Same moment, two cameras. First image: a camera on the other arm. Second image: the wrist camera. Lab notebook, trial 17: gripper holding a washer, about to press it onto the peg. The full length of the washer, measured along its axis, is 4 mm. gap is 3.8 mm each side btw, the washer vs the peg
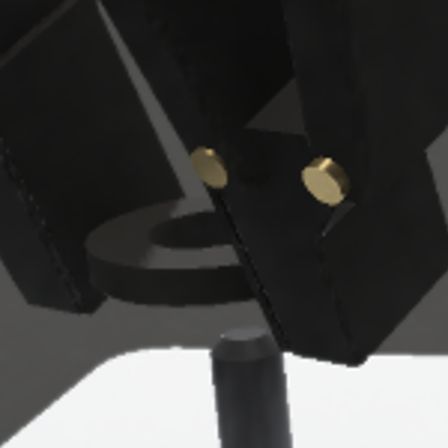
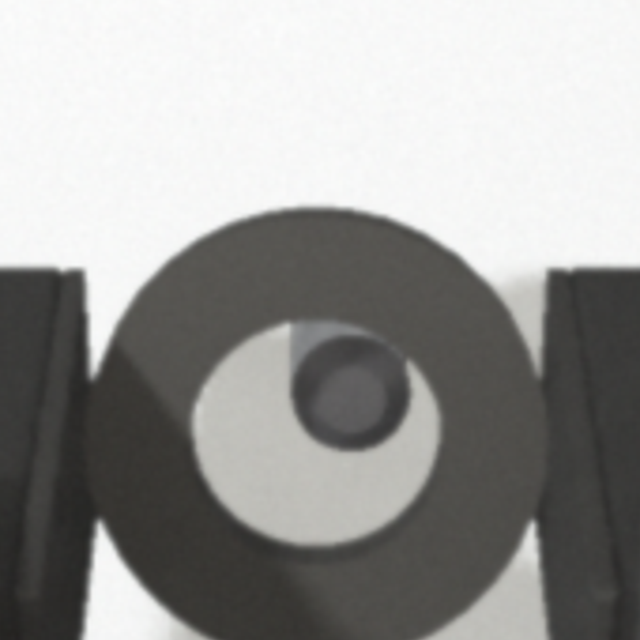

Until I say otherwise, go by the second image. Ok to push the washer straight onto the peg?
Yes. It's lined up and straight, so push it straight on.
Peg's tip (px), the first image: (244, 333)
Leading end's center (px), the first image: (222, 265)
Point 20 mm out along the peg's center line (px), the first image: (226, 161)
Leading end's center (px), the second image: (316, 426)
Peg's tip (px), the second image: (351, 399)
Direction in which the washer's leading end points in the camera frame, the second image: [0.00, -0.18, 0.98]
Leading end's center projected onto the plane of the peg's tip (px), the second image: (315, 398)
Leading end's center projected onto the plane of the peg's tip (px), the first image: (229, 329)
